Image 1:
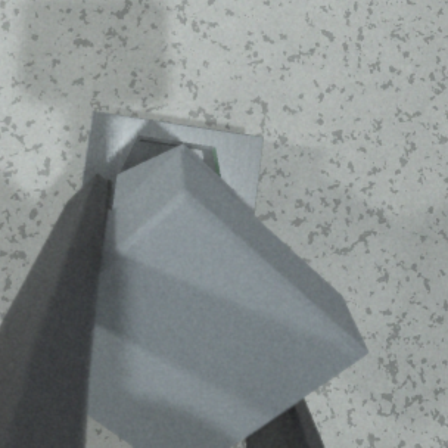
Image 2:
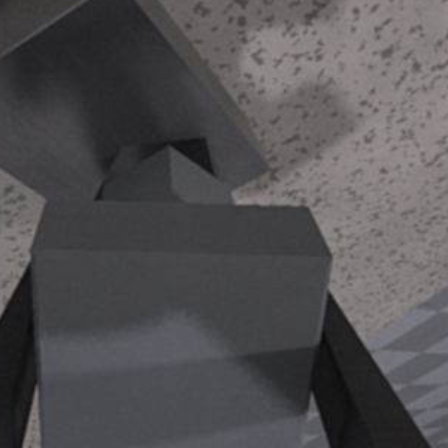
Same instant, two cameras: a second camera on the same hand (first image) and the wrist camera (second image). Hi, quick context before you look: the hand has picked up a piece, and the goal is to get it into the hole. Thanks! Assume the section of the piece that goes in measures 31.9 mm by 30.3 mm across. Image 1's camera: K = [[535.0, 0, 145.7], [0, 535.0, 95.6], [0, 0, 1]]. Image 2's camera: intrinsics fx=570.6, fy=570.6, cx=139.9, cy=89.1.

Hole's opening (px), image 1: (169, 195)
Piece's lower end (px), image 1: (173, 199)
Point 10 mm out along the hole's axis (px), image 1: (174, 198)
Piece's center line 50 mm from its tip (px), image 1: (181, 342)
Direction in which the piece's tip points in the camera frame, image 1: [0.02, -0.34, 0.94]
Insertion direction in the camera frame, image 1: [-0.08, 0.11, 0.99]
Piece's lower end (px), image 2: (166, 204)
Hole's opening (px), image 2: (160, 181)
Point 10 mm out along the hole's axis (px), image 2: (169, 212)
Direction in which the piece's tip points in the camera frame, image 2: [0.02, -0.34, 0.94]
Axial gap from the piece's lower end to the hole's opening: 8 mm
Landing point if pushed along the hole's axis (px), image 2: (159, 180)
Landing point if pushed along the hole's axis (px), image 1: (169, 197)

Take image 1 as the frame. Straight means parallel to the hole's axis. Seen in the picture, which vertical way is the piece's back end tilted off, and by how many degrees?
Down, 26°

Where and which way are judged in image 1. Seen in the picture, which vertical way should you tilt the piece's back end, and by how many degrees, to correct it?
Up, 26°

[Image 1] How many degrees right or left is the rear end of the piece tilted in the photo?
5° left.

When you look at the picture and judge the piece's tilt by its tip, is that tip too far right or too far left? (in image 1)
The tip is too far right.
